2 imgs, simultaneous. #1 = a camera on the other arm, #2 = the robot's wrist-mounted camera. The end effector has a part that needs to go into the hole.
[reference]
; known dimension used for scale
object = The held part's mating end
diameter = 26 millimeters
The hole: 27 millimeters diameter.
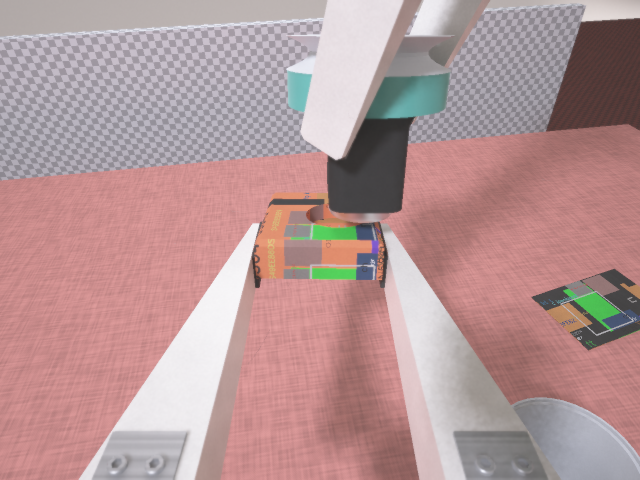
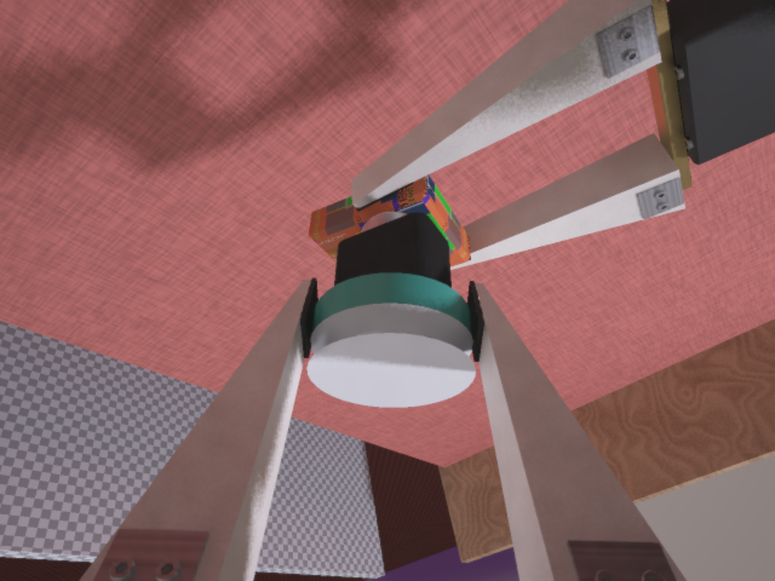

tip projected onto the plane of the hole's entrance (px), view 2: (393, 222)
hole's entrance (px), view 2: (386, 241)
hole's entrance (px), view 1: (337, 214)
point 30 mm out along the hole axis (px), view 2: (384, 299)
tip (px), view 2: (393, 232)
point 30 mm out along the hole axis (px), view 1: (339, 144)
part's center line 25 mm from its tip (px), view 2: (392, 282)
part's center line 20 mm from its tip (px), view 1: (362, 161)
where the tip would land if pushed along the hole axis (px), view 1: (360, 223)

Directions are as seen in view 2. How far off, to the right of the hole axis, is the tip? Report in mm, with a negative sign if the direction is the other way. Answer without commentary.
2.9

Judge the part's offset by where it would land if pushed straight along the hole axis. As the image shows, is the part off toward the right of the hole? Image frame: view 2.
Yes

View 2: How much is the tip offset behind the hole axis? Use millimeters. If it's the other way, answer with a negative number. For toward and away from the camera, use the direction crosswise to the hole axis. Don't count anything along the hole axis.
-12.2

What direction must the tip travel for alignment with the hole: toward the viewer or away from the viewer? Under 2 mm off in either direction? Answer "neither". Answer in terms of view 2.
away
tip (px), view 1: (360, 210)

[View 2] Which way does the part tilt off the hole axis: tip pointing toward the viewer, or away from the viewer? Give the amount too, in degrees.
0 degrees
